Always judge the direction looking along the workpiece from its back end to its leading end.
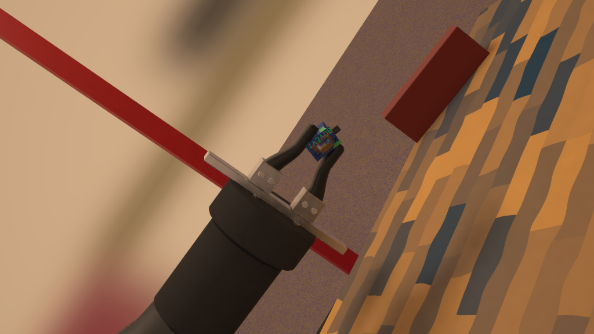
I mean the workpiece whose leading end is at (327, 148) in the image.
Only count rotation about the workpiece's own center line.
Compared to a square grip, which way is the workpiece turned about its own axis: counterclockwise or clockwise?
Counterclockwise

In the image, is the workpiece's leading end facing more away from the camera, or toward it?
Toward
